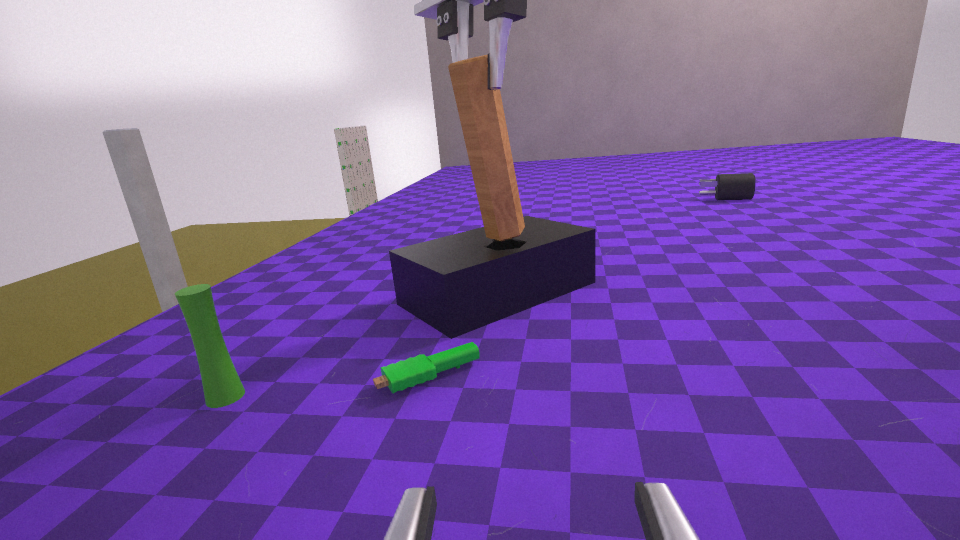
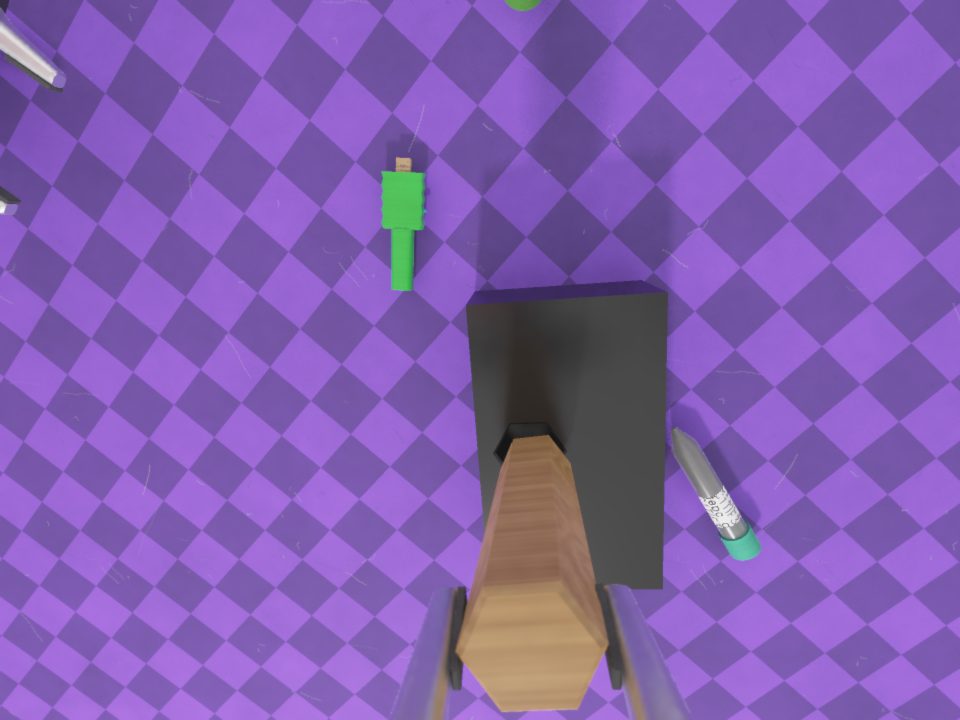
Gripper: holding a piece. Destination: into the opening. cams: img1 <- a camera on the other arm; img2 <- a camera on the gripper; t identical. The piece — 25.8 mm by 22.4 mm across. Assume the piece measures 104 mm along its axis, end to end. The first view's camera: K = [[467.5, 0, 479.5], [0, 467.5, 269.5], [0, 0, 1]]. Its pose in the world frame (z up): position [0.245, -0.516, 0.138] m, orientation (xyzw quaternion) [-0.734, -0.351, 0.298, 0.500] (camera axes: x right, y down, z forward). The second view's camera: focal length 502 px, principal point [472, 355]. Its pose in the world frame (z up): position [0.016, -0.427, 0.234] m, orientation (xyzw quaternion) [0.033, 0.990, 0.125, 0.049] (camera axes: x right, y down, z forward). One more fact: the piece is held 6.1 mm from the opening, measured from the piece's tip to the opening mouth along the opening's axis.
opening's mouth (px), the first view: [505, 244]
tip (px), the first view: [506, 233]
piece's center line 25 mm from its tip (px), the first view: [498, 196]
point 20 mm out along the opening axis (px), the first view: [503, 213]
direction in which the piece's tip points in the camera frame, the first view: [0.21, 0.88, 0.43]
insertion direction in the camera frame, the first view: [0.09, 0.94, 0.32]
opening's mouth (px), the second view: [529, 452]
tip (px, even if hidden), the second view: [535, 465]
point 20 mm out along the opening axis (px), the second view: [531, 478]
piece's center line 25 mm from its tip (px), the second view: [534, 488]
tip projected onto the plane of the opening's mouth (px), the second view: [534, 458]
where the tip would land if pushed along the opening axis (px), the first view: [506, 242]
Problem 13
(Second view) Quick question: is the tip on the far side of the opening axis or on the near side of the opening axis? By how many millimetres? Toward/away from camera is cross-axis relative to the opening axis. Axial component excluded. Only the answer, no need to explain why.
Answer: 2.5 mm to the far side
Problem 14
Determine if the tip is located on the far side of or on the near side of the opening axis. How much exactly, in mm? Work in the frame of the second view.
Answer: 2.5 mm to the far side
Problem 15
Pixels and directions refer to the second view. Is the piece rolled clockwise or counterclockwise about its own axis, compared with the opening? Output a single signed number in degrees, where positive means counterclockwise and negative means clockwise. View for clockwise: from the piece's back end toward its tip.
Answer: 5
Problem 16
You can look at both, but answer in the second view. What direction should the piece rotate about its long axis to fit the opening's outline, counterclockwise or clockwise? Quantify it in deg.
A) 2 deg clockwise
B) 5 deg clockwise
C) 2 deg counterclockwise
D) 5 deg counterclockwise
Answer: B
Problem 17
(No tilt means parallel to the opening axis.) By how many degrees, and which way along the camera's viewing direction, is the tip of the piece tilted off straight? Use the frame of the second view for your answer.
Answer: 10° away from the camera
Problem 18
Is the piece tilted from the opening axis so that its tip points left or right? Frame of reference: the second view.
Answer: right
